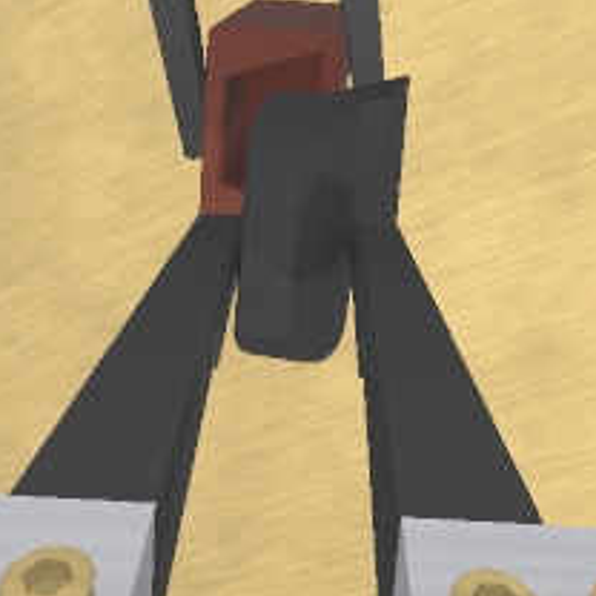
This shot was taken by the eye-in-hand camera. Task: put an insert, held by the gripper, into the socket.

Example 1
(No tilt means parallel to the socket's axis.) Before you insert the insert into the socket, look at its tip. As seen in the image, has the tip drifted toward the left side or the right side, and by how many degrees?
The right side, 8 degrees
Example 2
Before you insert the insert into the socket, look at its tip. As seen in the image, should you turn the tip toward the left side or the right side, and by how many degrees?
The left side, 8 degrees
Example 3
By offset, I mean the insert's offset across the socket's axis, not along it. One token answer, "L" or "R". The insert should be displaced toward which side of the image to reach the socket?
L
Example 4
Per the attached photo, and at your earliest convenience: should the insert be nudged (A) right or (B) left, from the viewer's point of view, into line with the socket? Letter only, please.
B
